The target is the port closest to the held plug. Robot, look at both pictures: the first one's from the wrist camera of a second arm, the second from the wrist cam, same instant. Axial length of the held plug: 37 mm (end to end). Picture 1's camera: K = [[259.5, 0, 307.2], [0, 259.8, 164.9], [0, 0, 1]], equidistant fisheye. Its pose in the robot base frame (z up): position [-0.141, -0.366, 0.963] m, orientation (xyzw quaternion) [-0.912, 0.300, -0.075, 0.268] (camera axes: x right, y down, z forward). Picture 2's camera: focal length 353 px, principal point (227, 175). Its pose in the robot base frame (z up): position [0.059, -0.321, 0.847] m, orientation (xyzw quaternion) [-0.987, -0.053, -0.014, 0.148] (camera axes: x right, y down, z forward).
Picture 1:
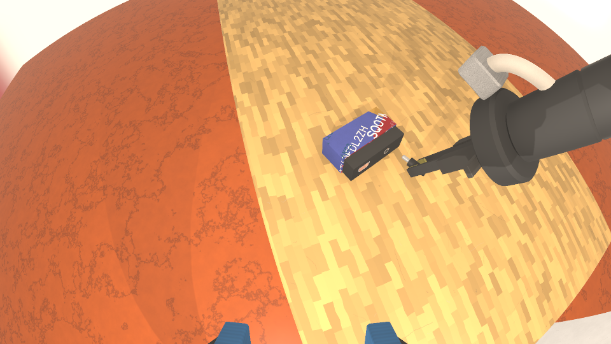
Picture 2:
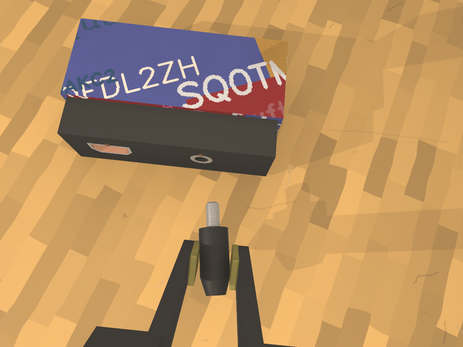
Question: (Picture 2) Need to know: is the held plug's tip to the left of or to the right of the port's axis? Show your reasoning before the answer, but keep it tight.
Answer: Tip at (212, 202), port at (201, 159)
Gap along the axis ≈ 20.7 mm
Pushed straight in, it lands at (217, 156)
Its miss has a component of 15.8 px to the right
Scale that way ≈ 2.24 px/mm
Offset = 15.8 / 2.24 = 7.1 mm
Answer: Right
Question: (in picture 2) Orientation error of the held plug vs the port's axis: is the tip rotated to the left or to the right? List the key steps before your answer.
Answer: Tip at (212, 202)
30 mm back along its center line: (215, 276)
If it were straight, that would be at (203, 276)
The difference has a component of 11.4 px to the right
At about 2.52 px/mm, that's 11.4 / 2.52 = 4.5 mm
Its tail end leans asin(4.5 / 30) = 9° that way, so its tip points to the left
Answer: Left
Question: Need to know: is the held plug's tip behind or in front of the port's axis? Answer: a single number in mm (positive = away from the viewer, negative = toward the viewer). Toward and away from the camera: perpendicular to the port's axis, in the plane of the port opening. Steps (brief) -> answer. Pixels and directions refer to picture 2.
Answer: Picture 2: tip at (212, 202), port at (201, 159)
Picture 1: tip at (402, 156), port at (386, 151)
Let g be the gap along the axis, d the offset away from picture 2's camera, and s the offset to the right in picture 2
s ≈ 7.0 mm
In picture 2 it looks 17.4 mm out along the axis: 0.94 g + 0.33 d - 0.01 s = 17.4
In picture 1 it looks -9.6 mm across the axis (down is positive): 0.62 d - 0.79 s = -9.6
Solving: g = 20.9 mm, d = -6.6 mm
Answer: -6.6
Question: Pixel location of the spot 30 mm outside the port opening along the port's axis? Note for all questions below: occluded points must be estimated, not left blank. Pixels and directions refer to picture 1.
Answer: (402, 166)
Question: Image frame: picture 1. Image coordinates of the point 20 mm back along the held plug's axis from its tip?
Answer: (414, 165)
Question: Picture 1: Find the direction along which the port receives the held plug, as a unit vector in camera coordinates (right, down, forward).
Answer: [-0.59, -0.68, 0.44]
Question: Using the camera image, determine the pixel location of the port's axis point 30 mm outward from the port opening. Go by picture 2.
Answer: (192, 224)
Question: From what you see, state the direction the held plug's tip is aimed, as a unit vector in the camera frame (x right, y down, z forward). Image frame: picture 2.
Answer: [-0.05, -0.96, 0.28]
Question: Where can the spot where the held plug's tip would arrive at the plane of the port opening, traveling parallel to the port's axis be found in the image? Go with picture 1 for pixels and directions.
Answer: (391, 145)
